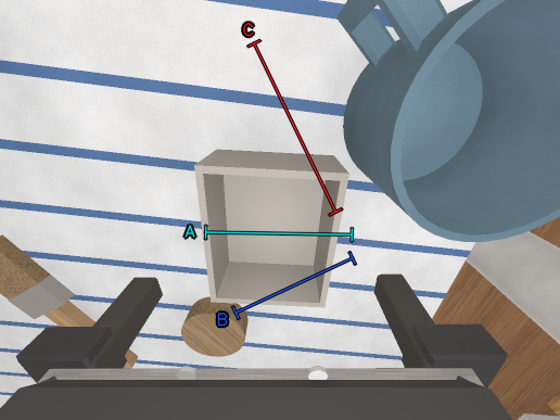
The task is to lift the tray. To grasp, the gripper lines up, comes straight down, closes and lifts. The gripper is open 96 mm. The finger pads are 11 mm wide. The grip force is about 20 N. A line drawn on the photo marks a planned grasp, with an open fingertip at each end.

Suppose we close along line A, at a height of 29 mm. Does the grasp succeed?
Yes.
